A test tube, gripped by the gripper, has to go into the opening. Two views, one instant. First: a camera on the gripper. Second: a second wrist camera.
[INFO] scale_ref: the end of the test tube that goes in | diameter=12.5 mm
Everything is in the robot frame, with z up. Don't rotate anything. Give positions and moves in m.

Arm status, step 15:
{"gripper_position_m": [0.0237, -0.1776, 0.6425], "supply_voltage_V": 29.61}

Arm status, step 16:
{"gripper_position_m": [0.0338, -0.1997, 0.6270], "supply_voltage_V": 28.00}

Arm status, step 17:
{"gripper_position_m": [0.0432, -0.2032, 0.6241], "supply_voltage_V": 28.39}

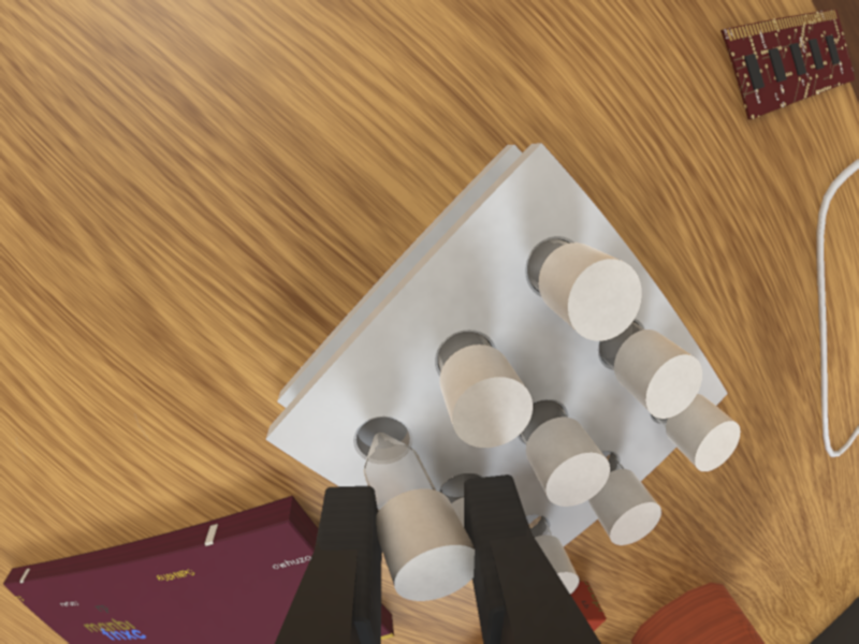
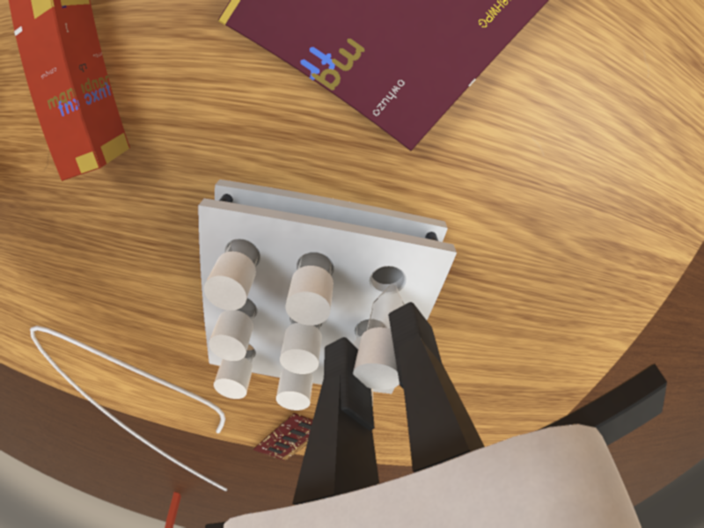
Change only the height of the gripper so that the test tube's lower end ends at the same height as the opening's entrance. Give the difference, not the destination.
[0.0000, 0.0000, -0.0020]
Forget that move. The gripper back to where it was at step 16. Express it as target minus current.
[-0.0094, 0.0035, 0.0029]
